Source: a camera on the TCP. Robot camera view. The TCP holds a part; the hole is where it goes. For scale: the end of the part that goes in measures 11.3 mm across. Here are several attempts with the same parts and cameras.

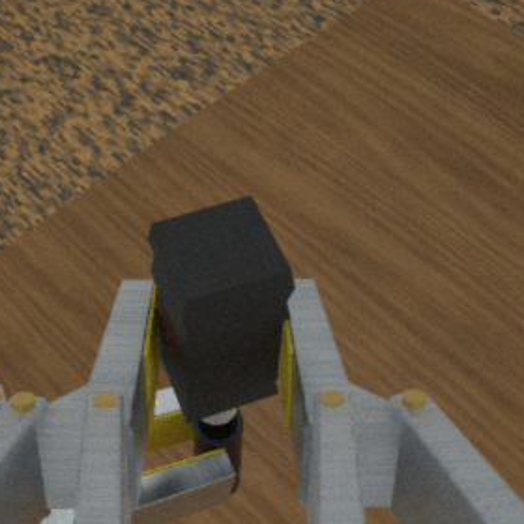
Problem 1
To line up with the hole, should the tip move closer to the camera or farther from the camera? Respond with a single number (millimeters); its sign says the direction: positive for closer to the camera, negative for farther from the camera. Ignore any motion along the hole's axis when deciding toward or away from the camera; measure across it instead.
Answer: -1.5
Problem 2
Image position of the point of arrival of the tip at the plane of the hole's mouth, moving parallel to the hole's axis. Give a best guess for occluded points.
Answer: [216, 426]

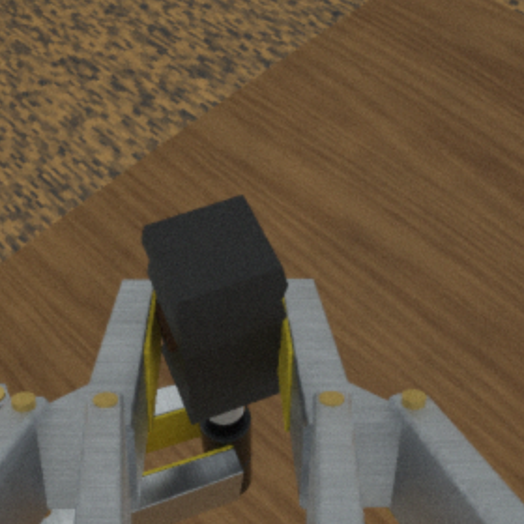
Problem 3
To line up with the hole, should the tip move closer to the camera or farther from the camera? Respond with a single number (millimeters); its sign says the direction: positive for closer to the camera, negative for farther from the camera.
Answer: 0.0
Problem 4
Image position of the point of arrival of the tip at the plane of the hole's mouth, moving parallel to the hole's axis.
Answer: [224, 417]
